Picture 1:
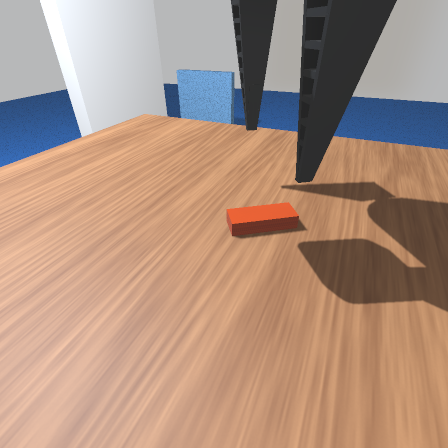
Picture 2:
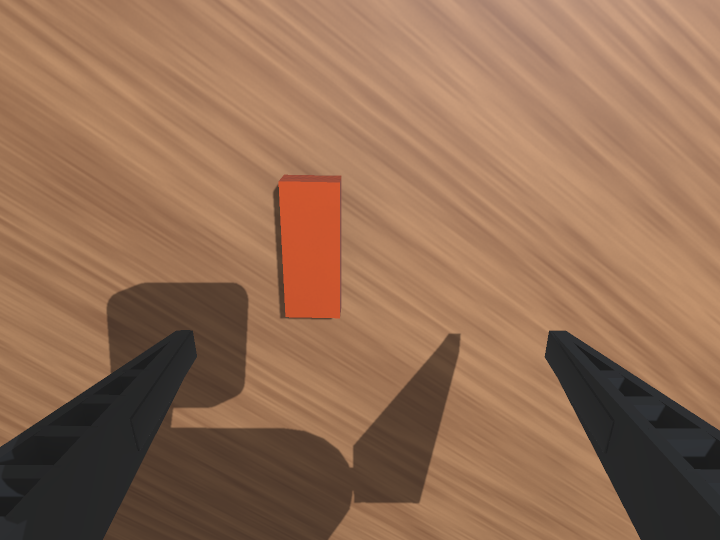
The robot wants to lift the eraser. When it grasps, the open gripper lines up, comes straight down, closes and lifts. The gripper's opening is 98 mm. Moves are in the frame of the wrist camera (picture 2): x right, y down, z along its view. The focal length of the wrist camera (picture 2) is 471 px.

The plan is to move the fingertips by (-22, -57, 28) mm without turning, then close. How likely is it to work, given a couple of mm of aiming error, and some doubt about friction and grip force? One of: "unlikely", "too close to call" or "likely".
too close to call
